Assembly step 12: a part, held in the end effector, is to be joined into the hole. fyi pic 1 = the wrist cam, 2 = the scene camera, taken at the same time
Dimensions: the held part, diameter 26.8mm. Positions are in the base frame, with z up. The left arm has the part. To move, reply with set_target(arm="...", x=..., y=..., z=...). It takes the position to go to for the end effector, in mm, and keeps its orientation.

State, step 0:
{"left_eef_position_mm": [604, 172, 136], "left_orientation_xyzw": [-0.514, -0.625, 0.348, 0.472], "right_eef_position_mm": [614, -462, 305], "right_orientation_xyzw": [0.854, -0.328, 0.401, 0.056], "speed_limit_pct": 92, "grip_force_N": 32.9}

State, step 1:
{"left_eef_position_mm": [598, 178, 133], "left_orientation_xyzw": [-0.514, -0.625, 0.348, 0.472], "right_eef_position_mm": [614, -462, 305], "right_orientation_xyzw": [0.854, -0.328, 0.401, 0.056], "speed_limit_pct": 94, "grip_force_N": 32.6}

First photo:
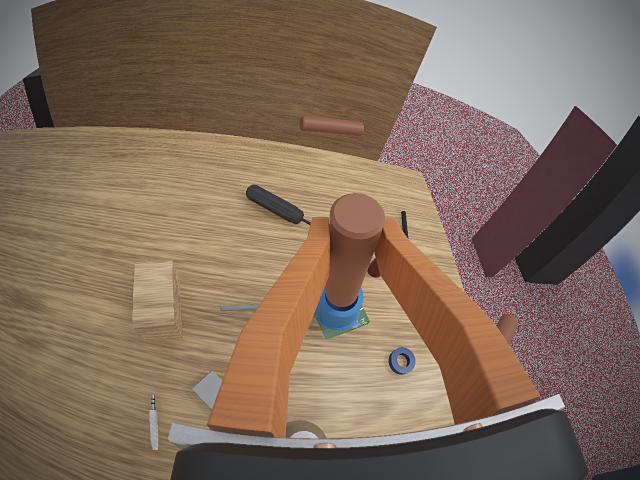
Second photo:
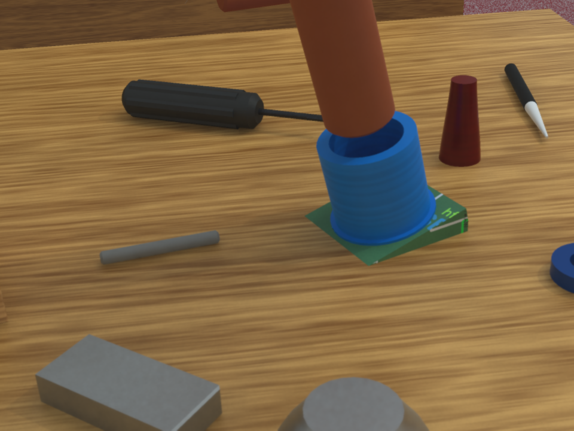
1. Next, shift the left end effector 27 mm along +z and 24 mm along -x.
set_target(arm="left", x=574, y=178, z=160)
